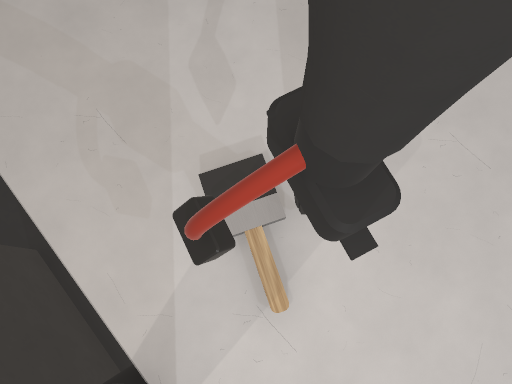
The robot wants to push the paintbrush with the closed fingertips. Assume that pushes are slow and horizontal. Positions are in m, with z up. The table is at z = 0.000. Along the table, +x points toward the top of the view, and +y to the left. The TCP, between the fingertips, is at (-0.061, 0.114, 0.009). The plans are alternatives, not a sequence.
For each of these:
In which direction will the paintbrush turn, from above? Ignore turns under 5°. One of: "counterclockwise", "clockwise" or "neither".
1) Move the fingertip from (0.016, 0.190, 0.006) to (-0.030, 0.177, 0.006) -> neither
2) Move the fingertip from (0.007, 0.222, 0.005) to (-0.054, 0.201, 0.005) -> counterclockwise
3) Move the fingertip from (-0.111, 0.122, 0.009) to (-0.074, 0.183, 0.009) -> clockwise
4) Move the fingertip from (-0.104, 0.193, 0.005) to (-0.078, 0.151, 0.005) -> counterclockwise
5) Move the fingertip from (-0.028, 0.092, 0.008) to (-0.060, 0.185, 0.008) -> counterclockwise
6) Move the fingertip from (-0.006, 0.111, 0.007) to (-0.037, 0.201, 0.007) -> counterclockwise
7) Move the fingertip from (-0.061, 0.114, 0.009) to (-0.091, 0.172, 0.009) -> clockwise
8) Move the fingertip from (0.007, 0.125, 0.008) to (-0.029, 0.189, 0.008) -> counterclockwise
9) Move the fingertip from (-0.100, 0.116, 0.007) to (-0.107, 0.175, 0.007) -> clockwise
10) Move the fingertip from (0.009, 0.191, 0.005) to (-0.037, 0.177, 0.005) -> neither
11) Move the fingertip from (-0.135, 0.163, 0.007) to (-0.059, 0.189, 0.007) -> clockwise
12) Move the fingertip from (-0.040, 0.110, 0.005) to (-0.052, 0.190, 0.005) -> counterclockwise
